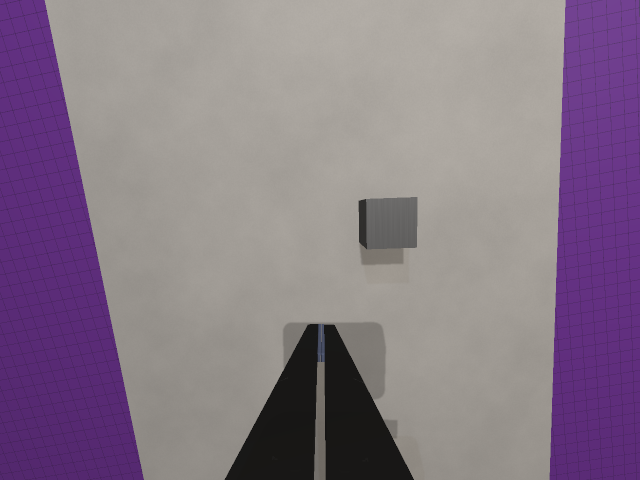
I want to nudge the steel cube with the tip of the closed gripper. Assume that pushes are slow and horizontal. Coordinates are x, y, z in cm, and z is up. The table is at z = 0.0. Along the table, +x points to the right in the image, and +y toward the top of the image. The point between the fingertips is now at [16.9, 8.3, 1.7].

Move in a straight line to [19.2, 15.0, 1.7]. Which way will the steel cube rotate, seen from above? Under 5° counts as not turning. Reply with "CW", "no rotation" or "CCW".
CW

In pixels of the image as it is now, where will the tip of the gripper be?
[362, 215]

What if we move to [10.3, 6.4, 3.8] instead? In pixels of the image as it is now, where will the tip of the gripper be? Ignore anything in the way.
[197, 380]
